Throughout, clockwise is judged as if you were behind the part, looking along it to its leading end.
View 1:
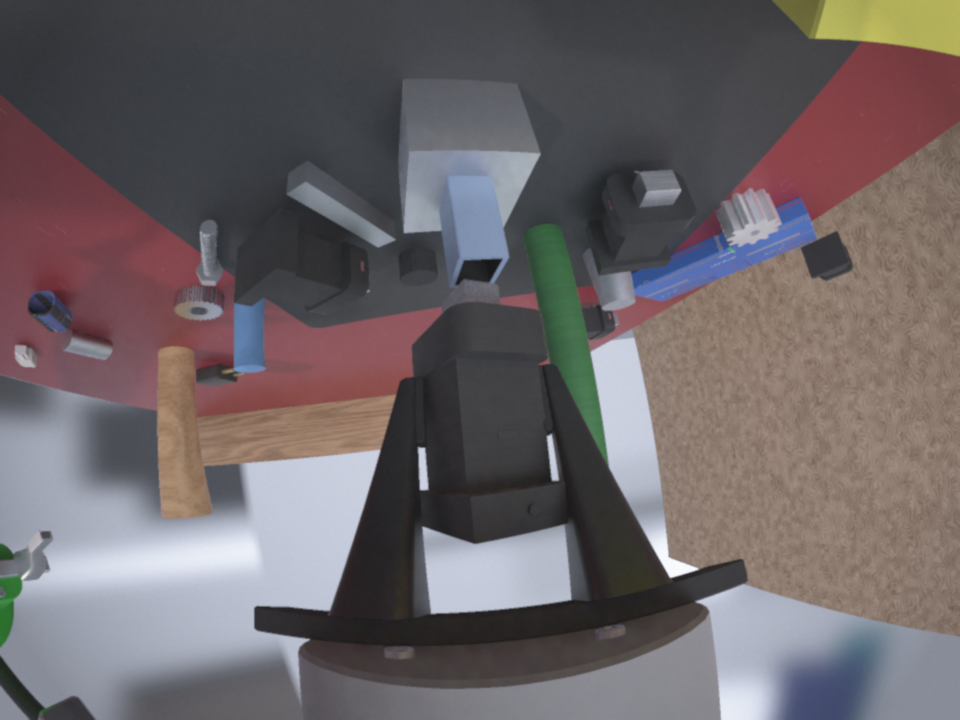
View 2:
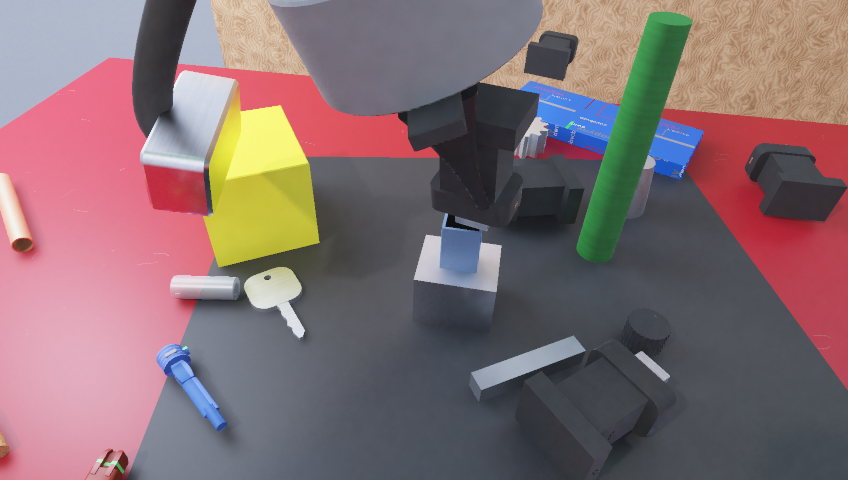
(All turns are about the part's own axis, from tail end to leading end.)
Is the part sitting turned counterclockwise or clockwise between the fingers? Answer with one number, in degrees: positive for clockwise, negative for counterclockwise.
28

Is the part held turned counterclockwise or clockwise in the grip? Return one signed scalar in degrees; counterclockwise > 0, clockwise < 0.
-28
